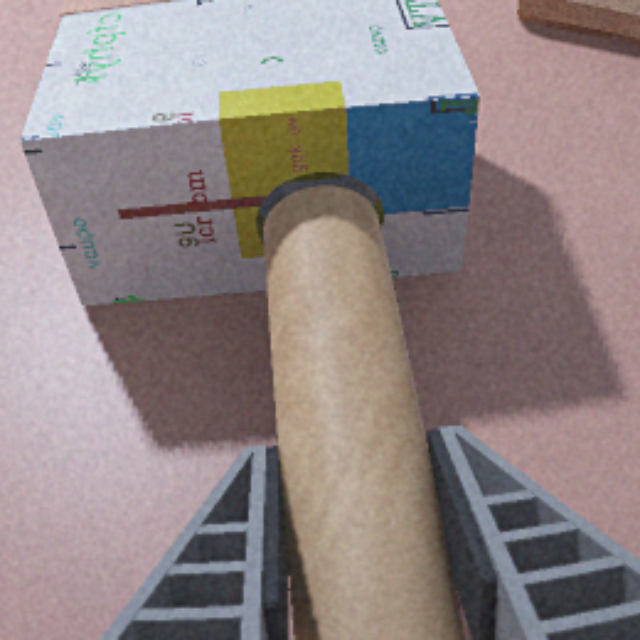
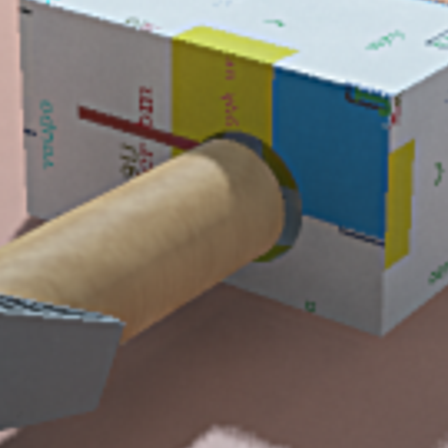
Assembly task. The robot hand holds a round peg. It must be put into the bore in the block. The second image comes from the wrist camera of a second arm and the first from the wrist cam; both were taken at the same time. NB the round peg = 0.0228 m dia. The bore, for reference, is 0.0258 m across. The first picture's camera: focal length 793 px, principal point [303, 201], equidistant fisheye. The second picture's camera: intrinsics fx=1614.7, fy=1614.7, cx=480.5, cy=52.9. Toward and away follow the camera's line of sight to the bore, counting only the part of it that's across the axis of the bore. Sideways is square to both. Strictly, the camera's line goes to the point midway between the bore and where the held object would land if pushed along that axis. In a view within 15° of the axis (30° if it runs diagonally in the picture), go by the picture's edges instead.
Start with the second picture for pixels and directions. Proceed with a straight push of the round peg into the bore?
Yes. It's lined up and straight, so guide it straight in.
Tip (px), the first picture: [321, 230]
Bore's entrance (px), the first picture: [320, 221]
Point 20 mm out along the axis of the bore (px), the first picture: [330, 296]
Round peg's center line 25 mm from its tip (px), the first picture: [335, 328]
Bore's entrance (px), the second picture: [244, 197]
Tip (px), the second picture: [232, 199]
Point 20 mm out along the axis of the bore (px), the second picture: [174, 237]
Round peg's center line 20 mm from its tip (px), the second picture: [162, 239]
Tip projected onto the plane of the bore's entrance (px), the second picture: [244, 192]
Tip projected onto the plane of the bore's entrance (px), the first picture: [319, 218]
